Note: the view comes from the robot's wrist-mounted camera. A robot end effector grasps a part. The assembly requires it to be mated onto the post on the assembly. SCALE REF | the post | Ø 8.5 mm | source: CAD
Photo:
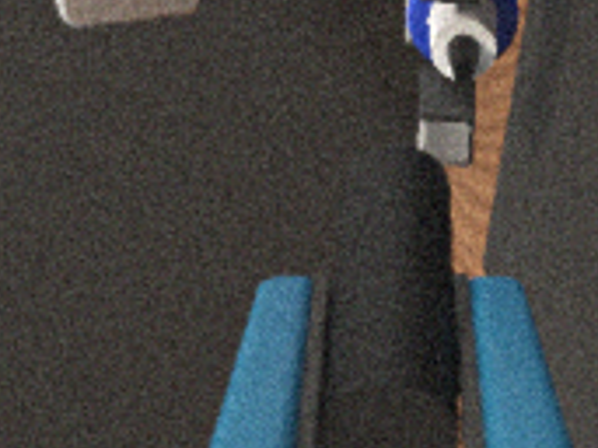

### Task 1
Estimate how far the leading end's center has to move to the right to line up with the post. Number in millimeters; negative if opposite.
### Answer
7.3
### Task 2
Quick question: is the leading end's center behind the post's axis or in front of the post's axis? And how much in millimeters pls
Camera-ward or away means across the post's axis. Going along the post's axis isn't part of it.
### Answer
Behind, 14.2 mm
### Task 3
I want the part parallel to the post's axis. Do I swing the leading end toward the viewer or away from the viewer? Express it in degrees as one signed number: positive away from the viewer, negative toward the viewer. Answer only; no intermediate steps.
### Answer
1.5
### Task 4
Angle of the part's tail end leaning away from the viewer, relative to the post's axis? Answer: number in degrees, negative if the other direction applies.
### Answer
1.5
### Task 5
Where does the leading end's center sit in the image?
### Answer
x=396, y=190
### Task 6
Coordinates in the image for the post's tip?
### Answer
x=464, y=72
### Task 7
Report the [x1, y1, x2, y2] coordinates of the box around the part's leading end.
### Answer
[343, 143, 450, 234]
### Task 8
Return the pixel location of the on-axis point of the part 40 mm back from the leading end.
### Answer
x=389, y=414
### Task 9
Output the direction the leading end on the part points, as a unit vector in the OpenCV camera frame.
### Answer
[0.03, -0.55, 0.84]
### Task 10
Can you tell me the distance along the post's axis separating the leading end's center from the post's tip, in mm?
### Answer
2.7 mm
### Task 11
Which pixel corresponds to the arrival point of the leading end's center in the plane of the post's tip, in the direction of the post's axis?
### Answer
x=397, y=179
